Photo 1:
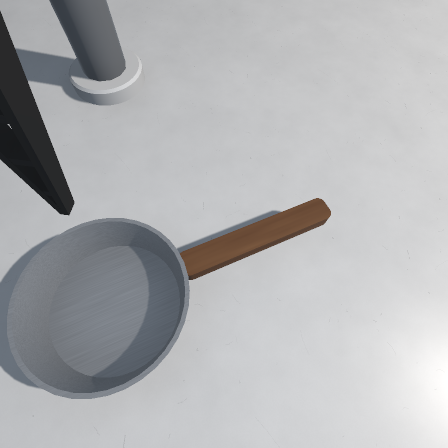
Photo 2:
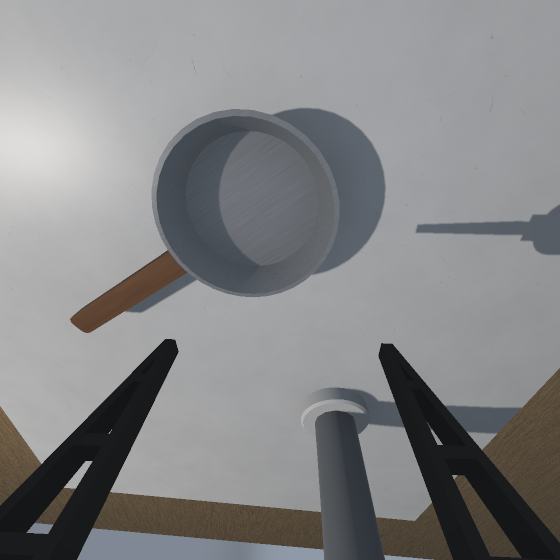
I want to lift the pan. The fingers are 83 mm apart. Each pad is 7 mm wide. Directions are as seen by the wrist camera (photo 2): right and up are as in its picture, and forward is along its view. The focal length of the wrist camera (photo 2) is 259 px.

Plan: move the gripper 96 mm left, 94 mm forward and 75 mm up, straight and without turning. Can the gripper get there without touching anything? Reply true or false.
true
